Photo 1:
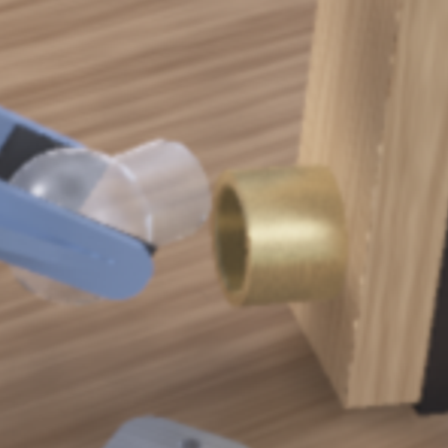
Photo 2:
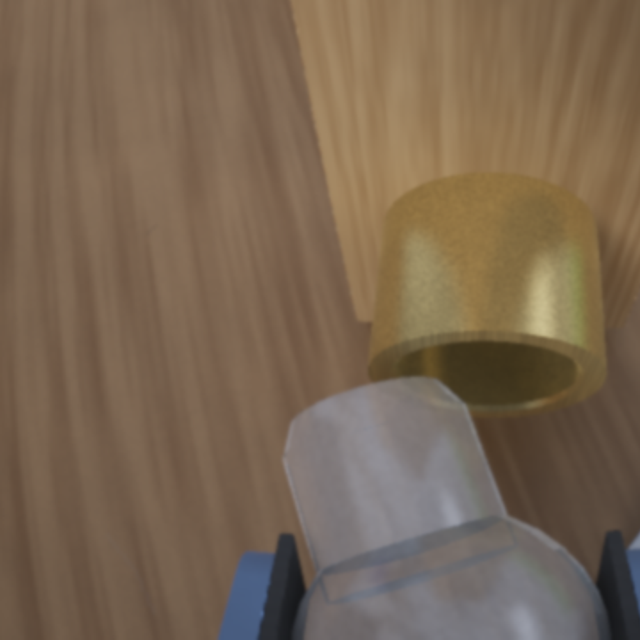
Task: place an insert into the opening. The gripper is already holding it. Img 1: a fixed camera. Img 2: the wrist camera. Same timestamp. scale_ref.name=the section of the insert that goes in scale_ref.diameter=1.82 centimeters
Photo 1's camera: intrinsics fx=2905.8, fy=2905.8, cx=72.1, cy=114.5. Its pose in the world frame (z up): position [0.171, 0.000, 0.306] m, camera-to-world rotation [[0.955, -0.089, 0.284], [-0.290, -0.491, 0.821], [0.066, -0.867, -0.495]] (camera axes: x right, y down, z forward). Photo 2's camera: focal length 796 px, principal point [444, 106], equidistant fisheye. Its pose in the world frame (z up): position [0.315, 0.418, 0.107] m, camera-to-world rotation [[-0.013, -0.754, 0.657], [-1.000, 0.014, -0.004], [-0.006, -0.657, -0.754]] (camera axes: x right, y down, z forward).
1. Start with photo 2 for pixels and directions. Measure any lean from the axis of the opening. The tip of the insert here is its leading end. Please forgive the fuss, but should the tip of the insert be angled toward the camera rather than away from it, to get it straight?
No

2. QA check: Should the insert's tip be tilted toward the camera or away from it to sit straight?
The tip should be tilted 4° away from the camera.

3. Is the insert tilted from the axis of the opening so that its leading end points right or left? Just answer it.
left

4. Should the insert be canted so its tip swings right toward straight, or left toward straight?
Right

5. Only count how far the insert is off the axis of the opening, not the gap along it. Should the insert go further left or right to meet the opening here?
right

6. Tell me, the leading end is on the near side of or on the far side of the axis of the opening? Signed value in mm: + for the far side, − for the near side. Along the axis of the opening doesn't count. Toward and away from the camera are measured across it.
-5

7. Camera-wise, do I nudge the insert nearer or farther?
farther
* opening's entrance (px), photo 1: [230, 238]
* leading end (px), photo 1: [185, 183]
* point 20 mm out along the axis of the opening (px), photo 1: [124, 246]
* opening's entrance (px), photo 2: [486, 380]
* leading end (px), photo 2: [367, 409]
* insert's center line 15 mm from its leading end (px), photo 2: [415, 555]
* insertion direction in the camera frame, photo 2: [0.04, -0.75, 0.66]
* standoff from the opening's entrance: 6 mm
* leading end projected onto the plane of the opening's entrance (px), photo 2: [372, 355]
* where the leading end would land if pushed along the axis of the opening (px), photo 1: [215, 180]

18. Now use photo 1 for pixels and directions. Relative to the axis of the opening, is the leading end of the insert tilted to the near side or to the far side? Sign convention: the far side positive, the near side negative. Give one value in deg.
16
